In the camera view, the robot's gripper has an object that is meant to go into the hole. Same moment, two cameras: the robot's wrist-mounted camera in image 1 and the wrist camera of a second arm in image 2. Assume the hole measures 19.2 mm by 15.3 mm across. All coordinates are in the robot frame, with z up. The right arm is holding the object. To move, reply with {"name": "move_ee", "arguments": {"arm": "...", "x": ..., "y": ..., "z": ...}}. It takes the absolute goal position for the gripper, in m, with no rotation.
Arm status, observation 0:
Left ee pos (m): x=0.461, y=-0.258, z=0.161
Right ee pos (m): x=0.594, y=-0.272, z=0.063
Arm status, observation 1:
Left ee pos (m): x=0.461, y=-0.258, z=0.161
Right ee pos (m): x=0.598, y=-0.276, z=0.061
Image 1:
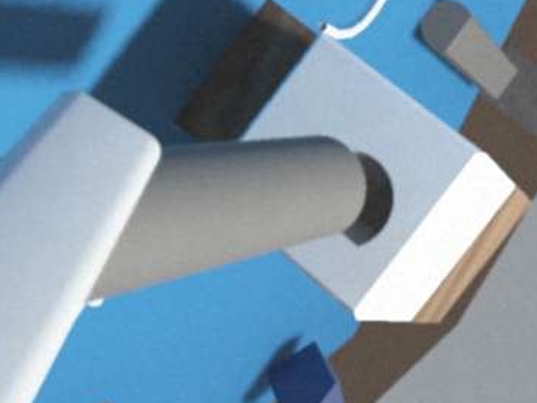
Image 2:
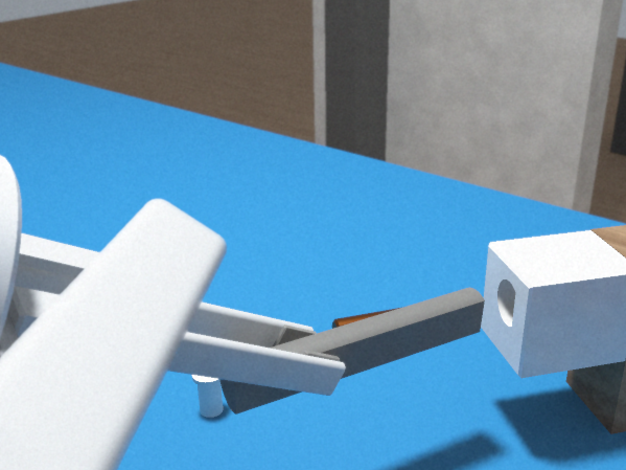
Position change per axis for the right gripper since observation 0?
x=0.004, y=-0.004, z=-0.002

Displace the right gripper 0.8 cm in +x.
{"name": "move_ee", "arguments": {"arm": "right", "x": 0.606, "y": -0.276, "z": 0.061}}
